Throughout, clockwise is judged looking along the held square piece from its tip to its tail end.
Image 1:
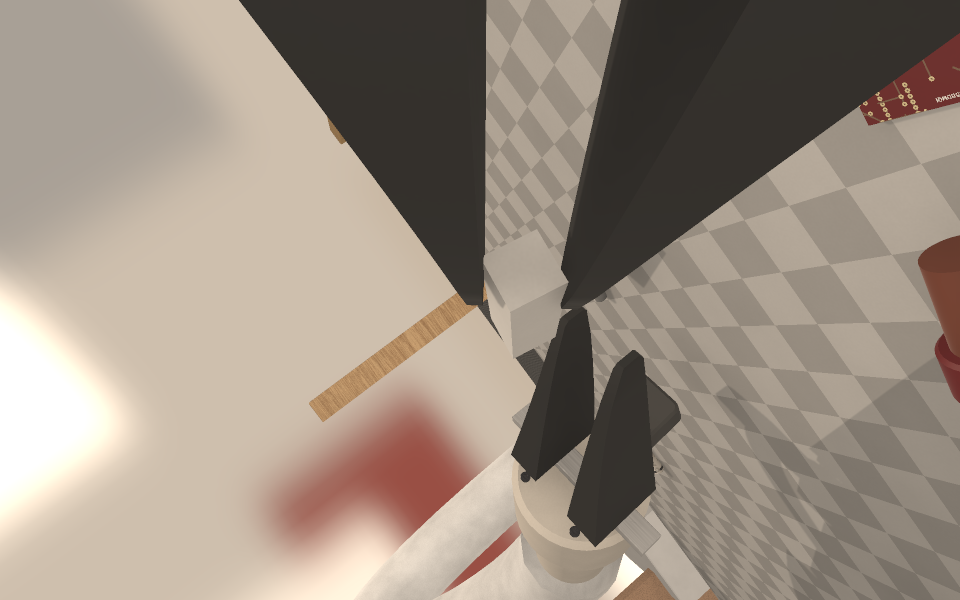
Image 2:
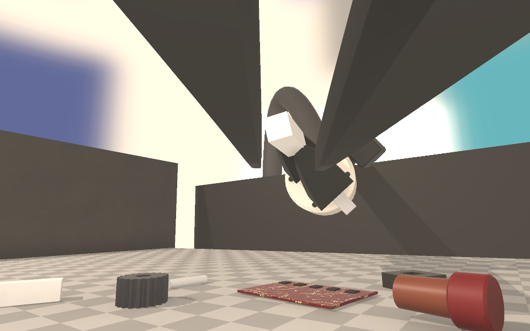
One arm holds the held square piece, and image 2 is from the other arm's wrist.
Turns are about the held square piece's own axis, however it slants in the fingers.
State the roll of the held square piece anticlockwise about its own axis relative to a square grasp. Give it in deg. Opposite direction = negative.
-29.5
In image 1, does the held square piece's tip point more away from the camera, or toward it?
Away
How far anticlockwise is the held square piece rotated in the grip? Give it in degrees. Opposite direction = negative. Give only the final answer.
-29.5
